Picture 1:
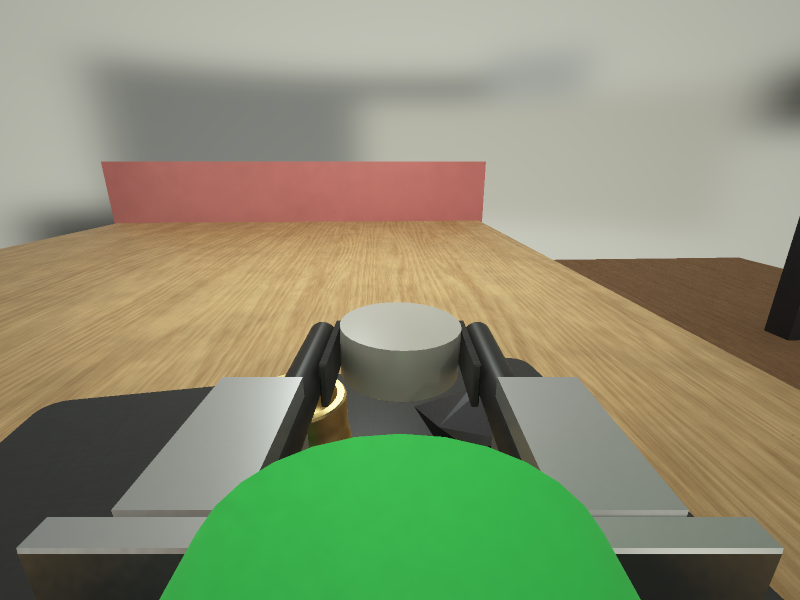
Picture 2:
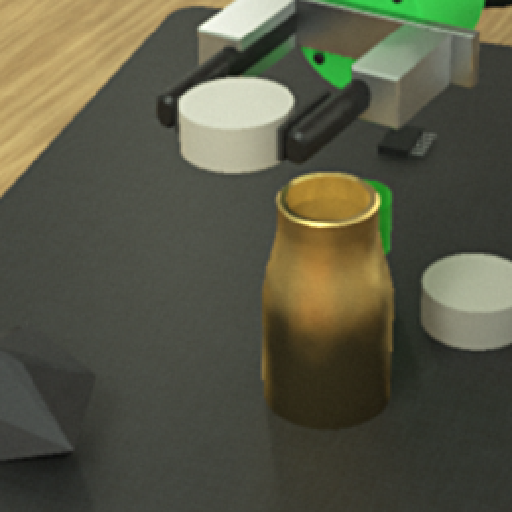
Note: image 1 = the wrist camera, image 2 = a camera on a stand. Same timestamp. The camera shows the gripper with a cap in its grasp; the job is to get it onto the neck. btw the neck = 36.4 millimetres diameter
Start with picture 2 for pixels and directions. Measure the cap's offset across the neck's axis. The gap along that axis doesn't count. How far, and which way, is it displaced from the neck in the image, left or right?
32 mm left
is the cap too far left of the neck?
yes
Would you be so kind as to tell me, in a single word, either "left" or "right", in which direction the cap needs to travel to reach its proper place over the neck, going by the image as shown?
right
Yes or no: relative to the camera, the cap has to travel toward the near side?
Yes
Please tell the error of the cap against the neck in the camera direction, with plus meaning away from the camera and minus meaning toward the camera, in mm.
+20 mm
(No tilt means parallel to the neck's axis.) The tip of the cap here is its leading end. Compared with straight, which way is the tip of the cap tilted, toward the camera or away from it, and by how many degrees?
Toward the camera, 2°
